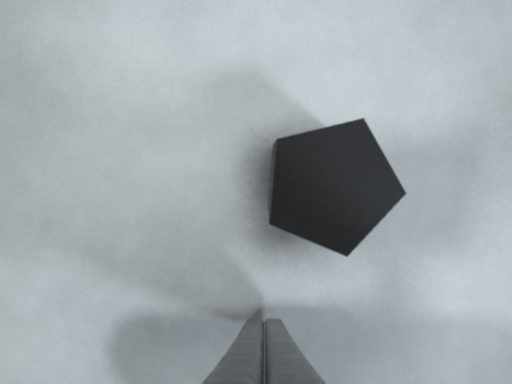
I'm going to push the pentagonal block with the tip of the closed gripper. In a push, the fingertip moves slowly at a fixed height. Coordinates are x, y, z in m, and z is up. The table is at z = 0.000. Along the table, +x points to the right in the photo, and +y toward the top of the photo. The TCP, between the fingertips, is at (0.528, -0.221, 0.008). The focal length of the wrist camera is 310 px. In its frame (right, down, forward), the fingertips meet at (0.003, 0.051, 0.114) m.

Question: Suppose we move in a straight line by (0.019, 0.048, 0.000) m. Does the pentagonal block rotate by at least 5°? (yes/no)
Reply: yes

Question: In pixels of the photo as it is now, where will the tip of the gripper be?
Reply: (320, 202)

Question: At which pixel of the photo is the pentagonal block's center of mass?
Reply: (319, 181)

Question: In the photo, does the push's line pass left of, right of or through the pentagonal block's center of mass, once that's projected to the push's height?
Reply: Right of it
